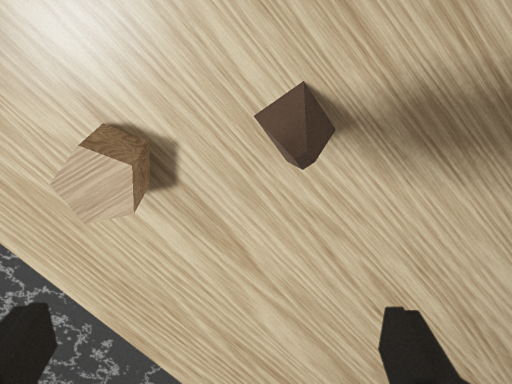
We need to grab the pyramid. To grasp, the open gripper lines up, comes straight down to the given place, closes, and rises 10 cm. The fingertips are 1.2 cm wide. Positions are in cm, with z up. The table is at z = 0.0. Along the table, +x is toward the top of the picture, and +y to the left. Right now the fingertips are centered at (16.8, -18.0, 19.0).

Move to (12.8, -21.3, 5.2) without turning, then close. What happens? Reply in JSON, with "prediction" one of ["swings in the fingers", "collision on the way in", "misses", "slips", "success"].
{"prediction": "misses"}
